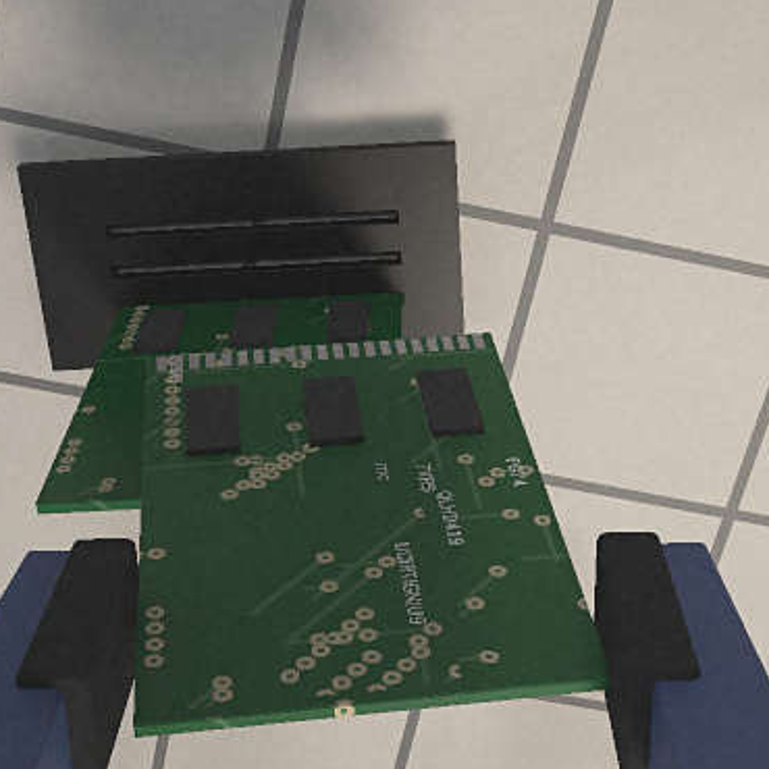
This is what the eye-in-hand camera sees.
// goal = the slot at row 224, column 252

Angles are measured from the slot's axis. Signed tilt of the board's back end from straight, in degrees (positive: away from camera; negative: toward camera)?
+3.8°
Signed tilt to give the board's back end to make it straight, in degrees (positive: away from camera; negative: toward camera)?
-3.8°
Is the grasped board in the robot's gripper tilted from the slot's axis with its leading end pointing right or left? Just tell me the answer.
Left
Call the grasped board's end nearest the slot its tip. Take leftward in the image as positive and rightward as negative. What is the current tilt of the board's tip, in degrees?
8.4°
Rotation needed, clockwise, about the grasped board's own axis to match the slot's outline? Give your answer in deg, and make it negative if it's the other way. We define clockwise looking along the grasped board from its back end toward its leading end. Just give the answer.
-2.6
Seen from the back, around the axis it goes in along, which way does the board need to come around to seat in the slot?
Counterclockwise
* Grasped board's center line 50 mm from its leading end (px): (360, 599)
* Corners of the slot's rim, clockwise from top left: (106, 226), (396, 210), (397, 222), (108, 238)
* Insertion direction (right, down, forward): [-0.02, -0.43, 0.90]
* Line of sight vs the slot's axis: 20.9°
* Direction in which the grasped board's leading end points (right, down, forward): [-0.15, -0.51, 0.85]
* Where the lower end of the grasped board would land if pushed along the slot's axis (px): (335, 234)
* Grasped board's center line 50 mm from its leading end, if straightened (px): (294, 562)
